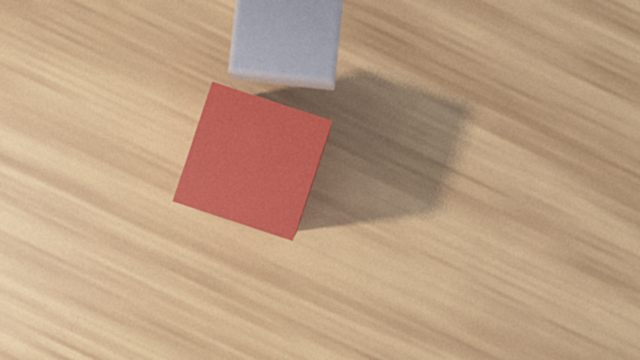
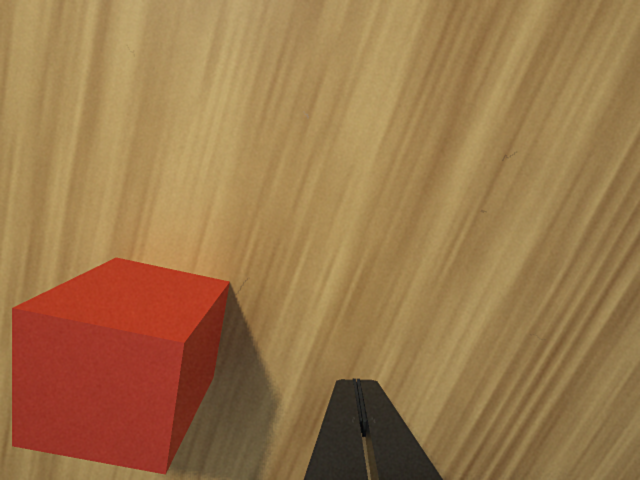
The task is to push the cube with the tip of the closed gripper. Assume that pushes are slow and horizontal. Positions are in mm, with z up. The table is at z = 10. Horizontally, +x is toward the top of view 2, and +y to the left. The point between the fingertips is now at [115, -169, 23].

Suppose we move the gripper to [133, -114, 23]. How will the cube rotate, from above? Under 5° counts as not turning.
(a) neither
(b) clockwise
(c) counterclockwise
c

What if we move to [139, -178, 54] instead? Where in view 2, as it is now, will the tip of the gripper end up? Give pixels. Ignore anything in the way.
[427, 383]
